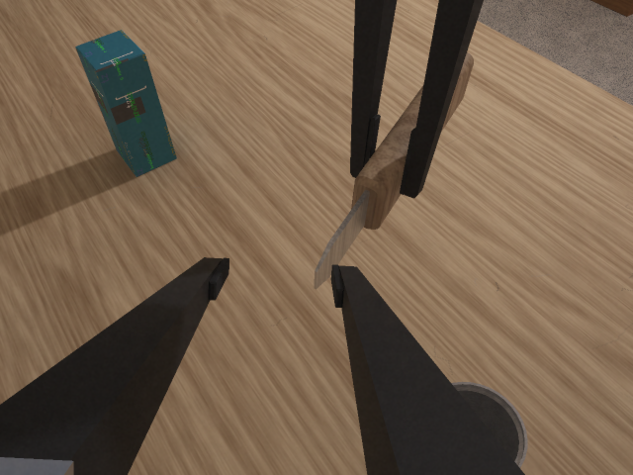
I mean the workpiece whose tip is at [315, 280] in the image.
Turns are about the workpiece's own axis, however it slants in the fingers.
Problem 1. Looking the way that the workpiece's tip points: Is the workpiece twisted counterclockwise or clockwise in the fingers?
Counterclockwise
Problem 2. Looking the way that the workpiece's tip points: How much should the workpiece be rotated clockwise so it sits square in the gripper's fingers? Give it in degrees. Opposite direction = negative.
7
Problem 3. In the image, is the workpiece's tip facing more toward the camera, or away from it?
Toward
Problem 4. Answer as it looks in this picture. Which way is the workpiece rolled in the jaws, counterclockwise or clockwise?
Clockwise
